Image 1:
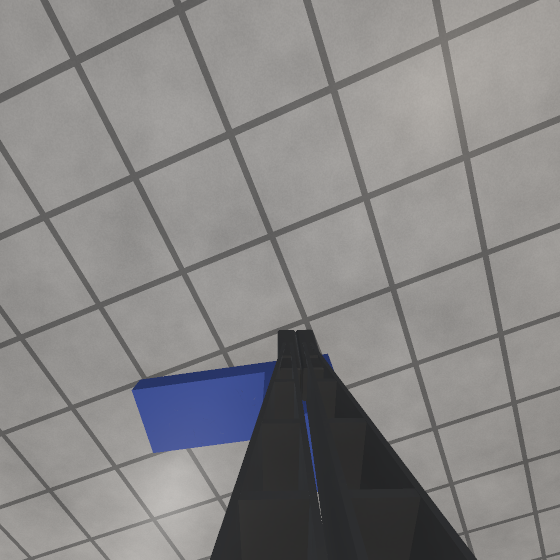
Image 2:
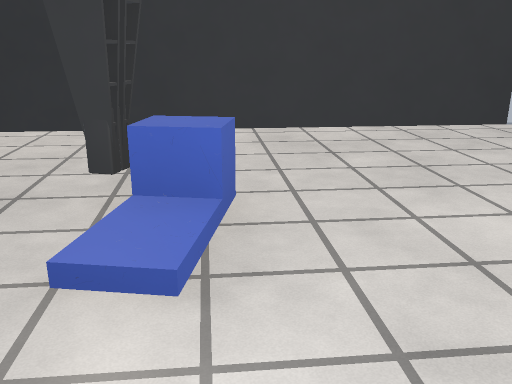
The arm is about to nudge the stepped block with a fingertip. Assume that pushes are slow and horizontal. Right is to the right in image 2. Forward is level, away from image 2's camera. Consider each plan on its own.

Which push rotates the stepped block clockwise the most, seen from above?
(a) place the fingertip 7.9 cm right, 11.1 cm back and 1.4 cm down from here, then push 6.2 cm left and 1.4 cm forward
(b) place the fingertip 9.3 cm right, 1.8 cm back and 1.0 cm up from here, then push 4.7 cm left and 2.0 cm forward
(a)

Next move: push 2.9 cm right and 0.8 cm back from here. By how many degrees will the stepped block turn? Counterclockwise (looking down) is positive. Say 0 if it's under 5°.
-12

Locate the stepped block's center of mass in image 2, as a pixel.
(176, 182)

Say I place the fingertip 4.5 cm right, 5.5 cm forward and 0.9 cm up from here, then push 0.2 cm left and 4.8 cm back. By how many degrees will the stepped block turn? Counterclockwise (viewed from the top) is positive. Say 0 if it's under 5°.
0
